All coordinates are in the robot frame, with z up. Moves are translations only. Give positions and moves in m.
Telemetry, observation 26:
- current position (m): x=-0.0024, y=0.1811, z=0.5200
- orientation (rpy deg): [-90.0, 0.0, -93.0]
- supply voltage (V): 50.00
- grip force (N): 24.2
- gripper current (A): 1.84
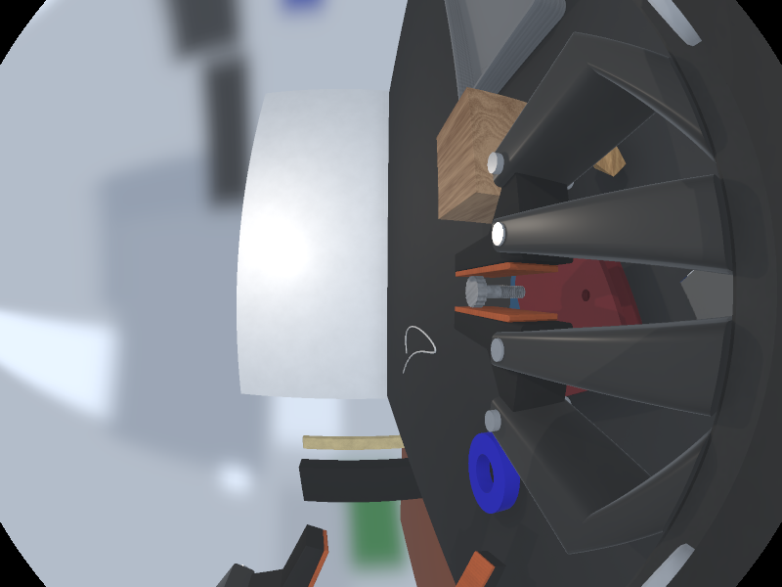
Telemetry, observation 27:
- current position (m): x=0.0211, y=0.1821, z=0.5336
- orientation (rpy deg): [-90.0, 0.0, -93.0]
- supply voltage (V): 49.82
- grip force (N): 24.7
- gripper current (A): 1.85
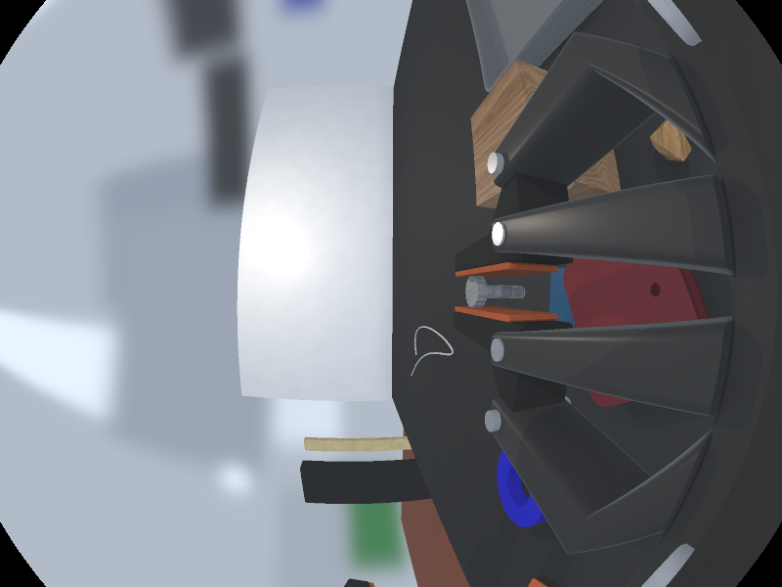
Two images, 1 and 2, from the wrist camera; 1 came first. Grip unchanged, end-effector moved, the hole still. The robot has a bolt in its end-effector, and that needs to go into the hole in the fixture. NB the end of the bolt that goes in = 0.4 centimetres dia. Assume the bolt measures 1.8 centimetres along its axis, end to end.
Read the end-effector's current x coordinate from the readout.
0.0211 m

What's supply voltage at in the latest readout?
49.82 V

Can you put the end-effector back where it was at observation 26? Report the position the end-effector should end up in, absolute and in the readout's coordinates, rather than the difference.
x=-0.0024, y=0.1811, z=0.5200
